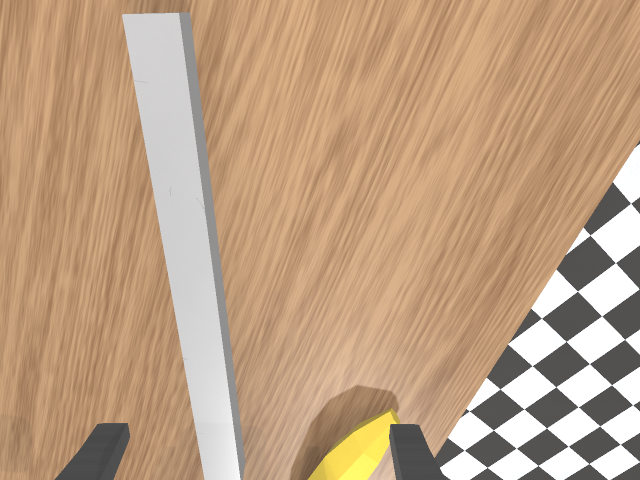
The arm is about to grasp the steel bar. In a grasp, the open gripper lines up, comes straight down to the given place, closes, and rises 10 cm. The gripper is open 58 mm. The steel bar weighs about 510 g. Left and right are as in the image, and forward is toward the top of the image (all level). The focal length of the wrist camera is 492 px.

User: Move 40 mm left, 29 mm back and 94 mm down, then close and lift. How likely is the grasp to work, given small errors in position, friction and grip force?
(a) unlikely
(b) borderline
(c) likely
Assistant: b

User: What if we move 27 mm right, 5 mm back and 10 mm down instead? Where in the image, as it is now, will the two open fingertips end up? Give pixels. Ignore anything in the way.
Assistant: (258, 412) and (492, 413)

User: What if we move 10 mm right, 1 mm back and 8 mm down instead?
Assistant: (183, 404) and (425, 405)
